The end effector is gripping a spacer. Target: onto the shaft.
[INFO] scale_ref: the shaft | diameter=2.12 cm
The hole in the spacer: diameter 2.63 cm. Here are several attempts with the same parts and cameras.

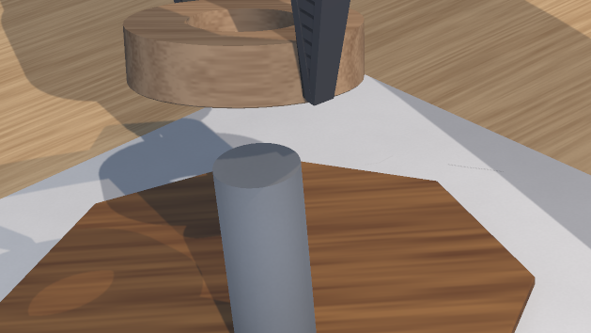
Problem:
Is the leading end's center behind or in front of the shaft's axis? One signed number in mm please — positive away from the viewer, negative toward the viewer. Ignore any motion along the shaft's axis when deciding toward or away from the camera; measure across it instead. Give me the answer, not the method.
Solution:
1.2

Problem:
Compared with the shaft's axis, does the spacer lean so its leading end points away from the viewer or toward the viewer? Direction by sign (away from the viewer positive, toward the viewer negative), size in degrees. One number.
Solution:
-12.6

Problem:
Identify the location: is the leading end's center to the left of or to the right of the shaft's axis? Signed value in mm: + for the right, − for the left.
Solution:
-0.1

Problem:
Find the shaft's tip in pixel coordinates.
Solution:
[256, 164]

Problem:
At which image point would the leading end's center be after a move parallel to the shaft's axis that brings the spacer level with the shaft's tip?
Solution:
[256, 162]

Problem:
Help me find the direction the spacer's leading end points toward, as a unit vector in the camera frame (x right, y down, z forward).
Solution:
[0.00, 0.93, 0.36]

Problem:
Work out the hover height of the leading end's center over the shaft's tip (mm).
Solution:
22.7 mm

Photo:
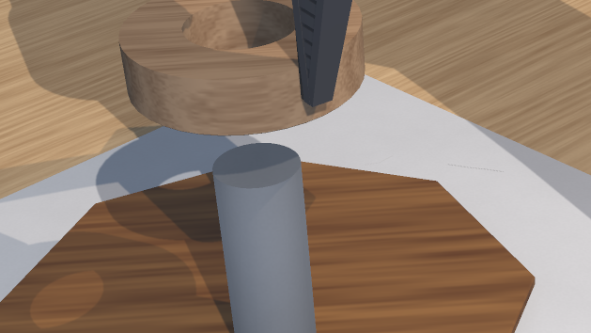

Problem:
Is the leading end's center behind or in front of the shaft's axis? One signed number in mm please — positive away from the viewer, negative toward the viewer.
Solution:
0.0

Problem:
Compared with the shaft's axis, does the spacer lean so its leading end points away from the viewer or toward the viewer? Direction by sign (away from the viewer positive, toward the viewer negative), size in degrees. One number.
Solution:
0.0

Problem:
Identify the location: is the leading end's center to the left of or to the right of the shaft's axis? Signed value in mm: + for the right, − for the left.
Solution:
0.0

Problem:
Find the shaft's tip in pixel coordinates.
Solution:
[256, 164]

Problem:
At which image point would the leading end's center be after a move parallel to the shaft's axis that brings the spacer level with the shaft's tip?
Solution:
[256, 164]

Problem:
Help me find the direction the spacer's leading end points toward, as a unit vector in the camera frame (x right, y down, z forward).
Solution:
[0.05, 0.83, 0.56]

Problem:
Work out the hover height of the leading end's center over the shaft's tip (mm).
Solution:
23.3 mm

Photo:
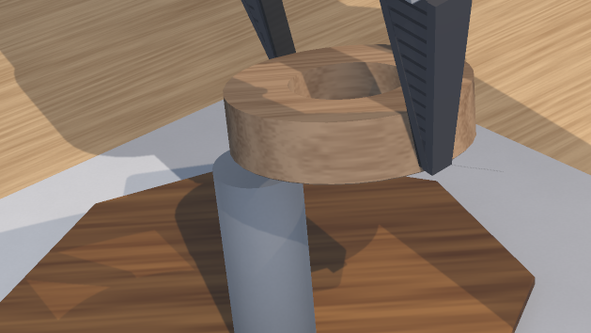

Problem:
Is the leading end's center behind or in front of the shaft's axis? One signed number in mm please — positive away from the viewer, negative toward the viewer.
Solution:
-19.8

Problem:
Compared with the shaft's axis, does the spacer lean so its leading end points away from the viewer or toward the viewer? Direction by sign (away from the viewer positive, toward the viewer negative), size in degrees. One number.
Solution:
-9.7

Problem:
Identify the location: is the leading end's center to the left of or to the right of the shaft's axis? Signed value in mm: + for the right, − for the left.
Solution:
22.5

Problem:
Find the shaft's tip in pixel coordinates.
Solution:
[256, 164]

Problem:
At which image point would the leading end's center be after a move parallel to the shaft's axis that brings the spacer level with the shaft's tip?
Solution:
[356, 200]

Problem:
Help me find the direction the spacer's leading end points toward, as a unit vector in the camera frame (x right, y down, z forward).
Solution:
[0.07, 0.91, 0.41]

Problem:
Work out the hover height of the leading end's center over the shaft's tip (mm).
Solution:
16.2 mm

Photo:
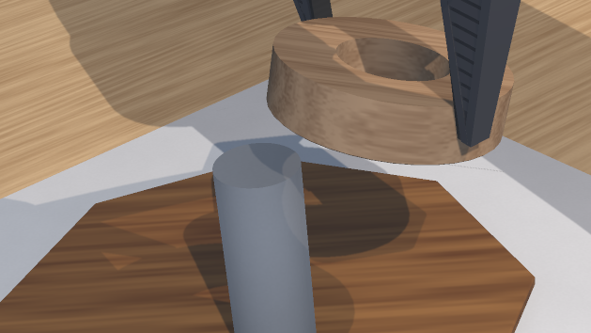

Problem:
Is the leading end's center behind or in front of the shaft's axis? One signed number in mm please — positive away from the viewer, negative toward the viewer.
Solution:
-8.3

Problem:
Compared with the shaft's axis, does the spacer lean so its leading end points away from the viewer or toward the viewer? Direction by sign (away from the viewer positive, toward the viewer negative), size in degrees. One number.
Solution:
-5.7

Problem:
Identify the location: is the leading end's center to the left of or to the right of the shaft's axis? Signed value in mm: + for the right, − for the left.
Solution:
30.8

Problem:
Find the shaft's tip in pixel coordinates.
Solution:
[256, 164]

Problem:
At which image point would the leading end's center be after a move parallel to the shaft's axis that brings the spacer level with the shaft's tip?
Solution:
[387, 172]

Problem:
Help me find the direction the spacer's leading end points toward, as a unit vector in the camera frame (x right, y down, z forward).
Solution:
[-0.15, 0.88, 0.46]

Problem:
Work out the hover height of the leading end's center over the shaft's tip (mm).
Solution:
15.6 mm

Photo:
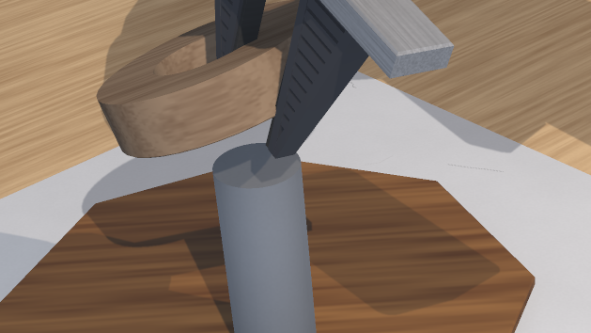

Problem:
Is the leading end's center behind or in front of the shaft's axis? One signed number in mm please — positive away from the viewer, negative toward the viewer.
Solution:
1.7

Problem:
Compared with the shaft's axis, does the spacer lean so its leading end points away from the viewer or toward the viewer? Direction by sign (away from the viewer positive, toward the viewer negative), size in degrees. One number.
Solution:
-11.8

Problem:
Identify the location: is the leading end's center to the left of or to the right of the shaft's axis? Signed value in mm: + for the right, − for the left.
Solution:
-4.7

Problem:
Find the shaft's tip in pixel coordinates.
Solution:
[256, 164]

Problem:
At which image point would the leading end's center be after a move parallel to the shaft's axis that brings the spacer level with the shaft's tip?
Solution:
[236, 163]

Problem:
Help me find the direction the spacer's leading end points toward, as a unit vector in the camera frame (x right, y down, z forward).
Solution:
[0.35, 0.85, 0.39]

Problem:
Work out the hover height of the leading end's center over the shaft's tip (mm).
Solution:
16.6 mm
